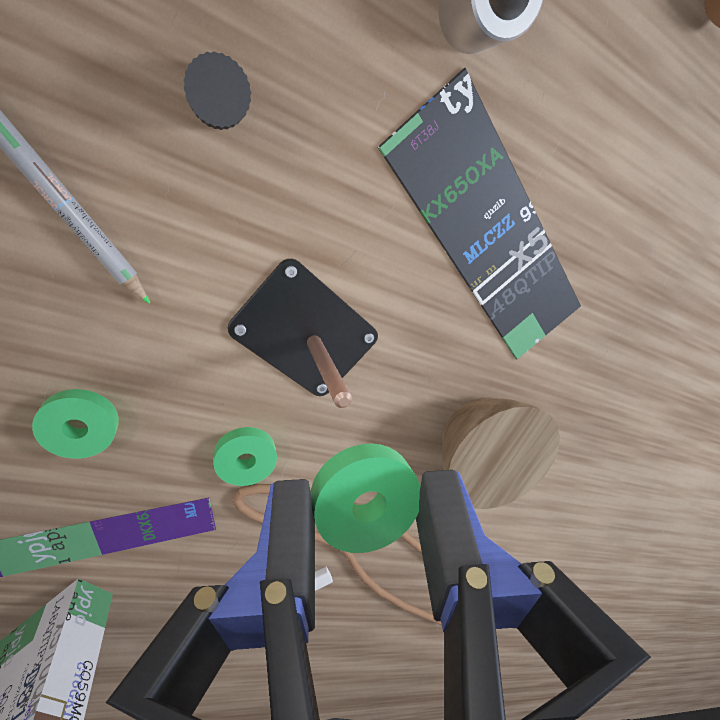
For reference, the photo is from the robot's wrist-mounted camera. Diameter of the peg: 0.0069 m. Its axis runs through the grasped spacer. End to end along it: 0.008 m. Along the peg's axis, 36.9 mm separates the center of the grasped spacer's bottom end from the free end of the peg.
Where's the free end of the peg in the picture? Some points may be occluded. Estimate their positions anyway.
(344, 402)
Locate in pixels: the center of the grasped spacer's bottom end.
(362, 490)
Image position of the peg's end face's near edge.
(342, 398)
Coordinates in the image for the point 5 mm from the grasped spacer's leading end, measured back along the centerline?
(366, 500)
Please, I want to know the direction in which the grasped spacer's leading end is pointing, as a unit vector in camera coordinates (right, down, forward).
[-0.25, -0.31, 0.92]
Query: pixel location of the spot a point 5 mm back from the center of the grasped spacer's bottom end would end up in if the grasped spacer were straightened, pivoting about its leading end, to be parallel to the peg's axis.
(367, 502)
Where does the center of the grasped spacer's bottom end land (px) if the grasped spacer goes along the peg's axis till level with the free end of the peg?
(333, 422)
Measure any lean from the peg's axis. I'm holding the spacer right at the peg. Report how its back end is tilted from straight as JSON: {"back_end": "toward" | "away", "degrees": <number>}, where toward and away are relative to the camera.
{"back_end": "toward", "degrees": 8}
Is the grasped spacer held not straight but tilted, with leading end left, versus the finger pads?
yes
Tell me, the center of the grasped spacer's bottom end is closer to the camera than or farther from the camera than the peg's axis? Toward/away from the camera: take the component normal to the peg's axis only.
farther
